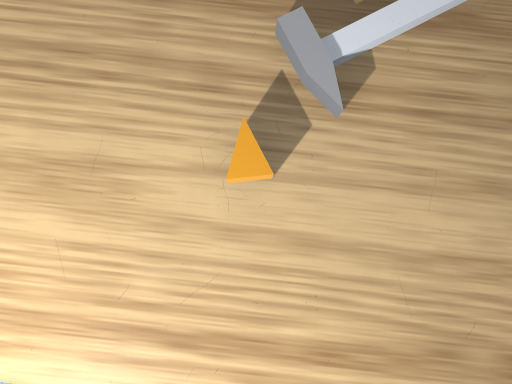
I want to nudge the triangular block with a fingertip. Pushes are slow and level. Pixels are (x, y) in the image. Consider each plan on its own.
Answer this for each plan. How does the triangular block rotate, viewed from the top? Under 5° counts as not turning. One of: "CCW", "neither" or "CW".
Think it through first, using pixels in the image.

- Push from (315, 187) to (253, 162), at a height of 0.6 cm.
Center of mass: (248, 159)
The line of the push goes through the center of mass.
The fingertip meets that side 49° from head-on, so it slides along it, and the force ends up left of the center of mass.
That turns it clockwise.
Answer: CW

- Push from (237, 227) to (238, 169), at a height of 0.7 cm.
Center of mass: (248, 159)
Looking along the push, its line passes 0.8 cm left of the center of mass.
Pushing on the left turns it clockwise.
Answer: CW

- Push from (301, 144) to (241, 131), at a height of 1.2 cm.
Center of mass: (248, 159)
Looking along the push, its line passes 2.1 cm right of the center of mass.
Pushing on the right turns it counterclockwise.
Answer: CCW
